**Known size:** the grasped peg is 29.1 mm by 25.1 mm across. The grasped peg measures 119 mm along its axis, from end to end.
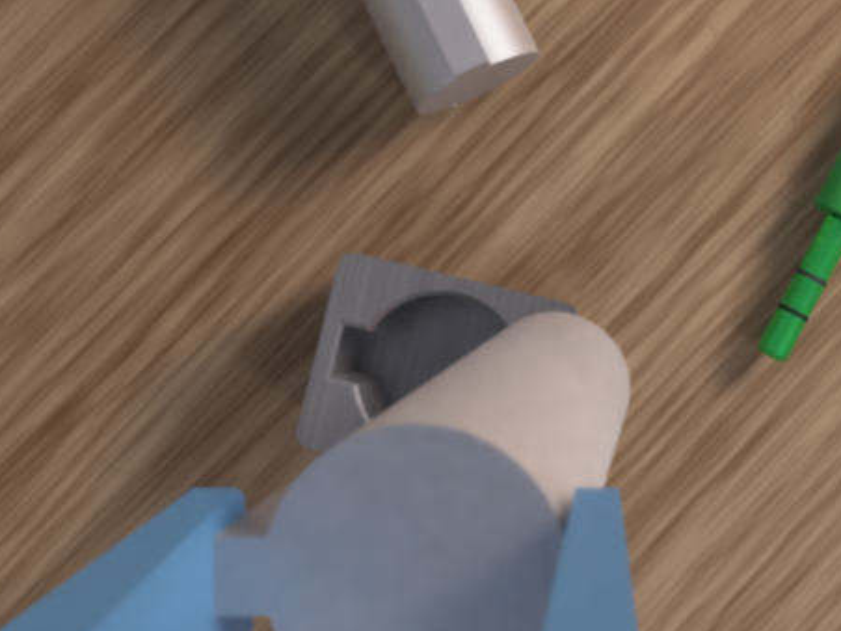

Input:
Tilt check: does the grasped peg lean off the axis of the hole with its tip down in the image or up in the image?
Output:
up
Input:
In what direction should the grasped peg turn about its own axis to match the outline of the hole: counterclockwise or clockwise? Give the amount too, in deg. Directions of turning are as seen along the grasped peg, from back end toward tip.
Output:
14° clockwise
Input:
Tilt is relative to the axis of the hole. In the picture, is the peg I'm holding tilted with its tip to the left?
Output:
No
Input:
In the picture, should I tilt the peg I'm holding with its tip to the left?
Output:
Yes
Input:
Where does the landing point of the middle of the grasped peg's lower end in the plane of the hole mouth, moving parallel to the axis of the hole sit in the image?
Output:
(555,384)
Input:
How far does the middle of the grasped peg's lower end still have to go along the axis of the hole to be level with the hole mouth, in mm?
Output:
Can't tell exactly from nearly end-on: roughly 7 to 33 mm. A side view would help.
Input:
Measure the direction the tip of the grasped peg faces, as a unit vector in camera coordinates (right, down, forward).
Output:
[0.01, -0.05, 1.00]
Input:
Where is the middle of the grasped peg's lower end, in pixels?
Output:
(553,387)
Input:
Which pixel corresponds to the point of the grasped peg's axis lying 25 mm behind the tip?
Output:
(537,409)
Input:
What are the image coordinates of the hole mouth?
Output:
(438,375)
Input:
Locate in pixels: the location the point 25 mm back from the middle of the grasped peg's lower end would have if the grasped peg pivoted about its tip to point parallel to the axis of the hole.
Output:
(550,396)
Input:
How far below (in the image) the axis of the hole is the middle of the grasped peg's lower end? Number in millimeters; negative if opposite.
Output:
1.6
